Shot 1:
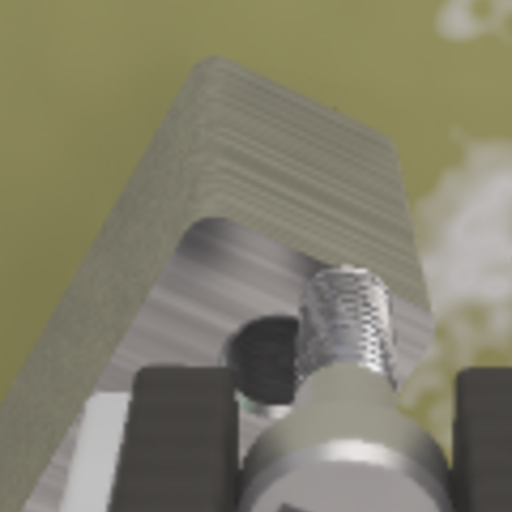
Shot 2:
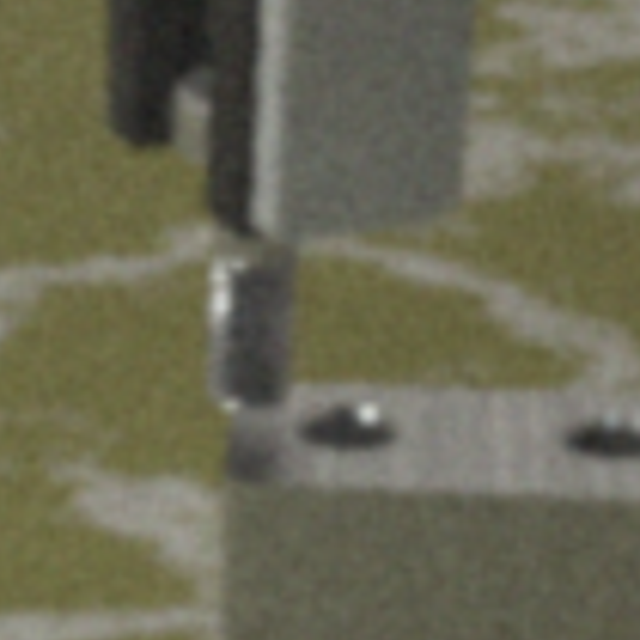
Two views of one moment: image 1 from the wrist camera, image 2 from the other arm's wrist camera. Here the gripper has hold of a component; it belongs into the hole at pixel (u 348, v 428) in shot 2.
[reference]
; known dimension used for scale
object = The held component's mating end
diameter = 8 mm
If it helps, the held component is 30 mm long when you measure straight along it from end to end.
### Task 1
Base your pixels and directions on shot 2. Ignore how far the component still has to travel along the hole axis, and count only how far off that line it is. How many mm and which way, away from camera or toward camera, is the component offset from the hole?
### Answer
1.7 mm away from the camera.
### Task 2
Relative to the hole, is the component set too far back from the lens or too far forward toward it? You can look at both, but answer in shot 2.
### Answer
Too far back from the lens, 1.7 mm.
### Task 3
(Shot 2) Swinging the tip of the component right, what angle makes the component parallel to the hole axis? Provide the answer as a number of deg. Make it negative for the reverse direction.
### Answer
2
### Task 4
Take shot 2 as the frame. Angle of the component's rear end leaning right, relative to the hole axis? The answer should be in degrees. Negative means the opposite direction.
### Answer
2
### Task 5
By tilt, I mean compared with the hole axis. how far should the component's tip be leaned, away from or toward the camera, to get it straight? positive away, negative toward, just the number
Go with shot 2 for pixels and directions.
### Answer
-4°
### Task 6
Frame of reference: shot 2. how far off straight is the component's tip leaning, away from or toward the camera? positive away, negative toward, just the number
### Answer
+4°
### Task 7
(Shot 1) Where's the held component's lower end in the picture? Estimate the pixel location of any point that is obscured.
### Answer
(346, 304)
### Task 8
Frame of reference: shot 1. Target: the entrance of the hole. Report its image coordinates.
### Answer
(278, 366)
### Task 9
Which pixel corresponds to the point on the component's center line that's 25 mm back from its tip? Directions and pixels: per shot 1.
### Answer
(345, 496)
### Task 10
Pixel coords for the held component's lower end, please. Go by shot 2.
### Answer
(248, 394)
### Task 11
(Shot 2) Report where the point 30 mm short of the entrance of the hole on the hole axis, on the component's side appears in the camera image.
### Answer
(356, 111)
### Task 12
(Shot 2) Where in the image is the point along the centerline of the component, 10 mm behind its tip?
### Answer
(252, 295)
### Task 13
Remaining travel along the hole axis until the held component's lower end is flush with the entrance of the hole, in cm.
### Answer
0.25 cm
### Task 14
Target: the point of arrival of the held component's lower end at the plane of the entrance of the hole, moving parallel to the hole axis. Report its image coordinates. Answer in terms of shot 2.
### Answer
(247, 418)
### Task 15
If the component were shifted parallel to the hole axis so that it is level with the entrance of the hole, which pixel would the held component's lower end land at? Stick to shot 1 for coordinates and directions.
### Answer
(344, 289)
